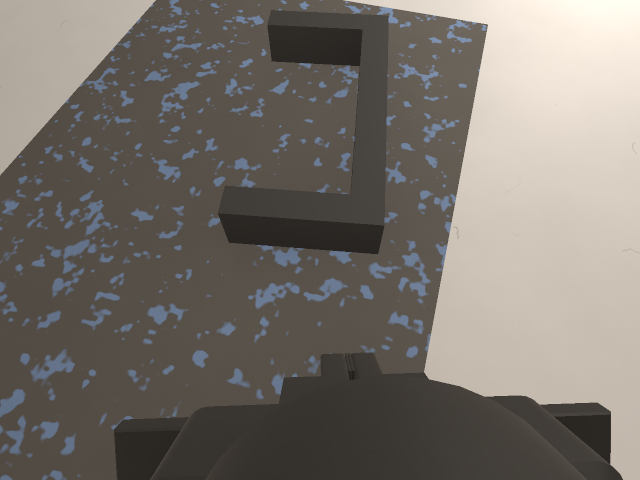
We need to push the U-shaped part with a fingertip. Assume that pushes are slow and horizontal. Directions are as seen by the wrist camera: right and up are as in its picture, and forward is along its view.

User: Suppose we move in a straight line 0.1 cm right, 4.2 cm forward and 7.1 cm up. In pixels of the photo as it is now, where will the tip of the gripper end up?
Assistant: (343, 196)

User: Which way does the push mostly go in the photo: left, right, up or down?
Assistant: up

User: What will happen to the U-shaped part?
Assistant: It slides along with almost no turn.

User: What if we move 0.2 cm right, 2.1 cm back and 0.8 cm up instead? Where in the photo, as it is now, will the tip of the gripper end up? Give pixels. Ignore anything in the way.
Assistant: (357, 375)

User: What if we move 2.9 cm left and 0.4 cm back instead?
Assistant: (267, 383)
